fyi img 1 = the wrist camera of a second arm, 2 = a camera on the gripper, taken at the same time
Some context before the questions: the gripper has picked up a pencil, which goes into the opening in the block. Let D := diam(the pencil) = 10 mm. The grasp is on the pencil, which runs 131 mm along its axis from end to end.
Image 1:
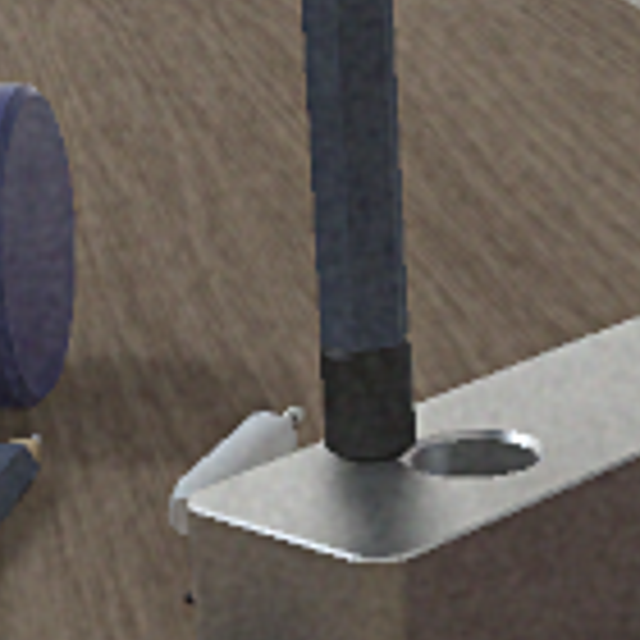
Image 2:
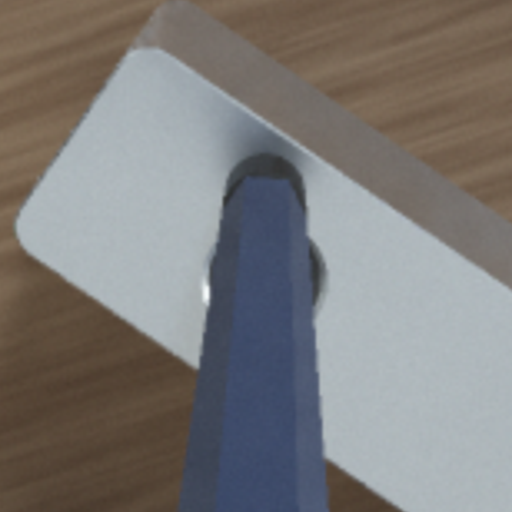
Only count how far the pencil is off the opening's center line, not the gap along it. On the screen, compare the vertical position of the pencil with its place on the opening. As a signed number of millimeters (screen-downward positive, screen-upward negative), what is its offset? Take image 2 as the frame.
-11 mm

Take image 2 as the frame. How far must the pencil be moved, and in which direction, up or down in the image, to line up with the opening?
11 mm down

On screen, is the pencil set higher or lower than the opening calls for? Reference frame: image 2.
higher
